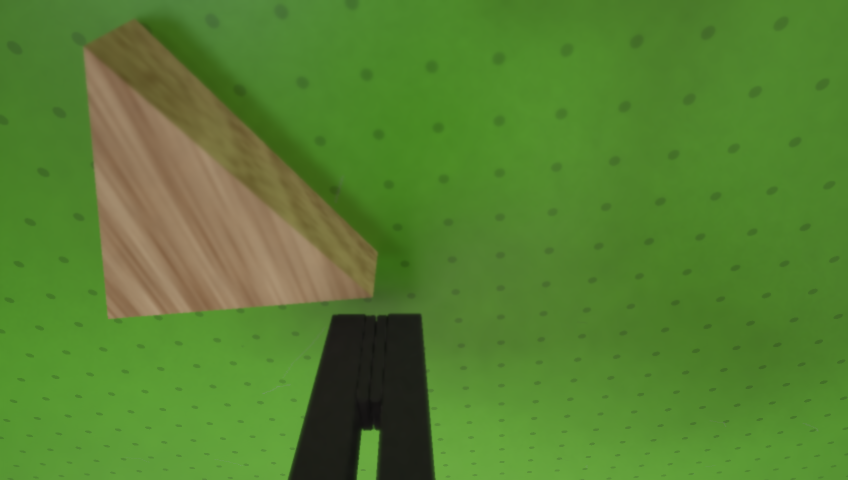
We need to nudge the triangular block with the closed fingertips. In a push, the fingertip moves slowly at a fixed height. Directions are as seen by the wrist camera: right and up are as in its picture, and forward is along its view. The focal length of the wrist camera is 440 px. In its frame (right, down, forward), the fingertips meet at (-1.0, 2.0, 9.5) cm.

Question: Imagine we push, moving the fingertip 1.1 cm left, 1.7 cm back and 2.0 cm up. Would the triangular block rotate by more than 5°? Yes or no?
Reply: Yes

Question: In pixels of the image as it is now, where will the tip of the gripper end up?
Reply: (305, 238)

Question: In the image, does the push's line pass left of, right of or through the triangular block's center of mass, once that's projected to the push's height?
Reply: Right of it

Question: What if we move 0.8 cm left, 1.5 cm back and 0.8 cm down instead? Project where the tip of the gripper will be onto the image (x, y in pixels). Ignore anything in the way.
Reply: (325, 392)
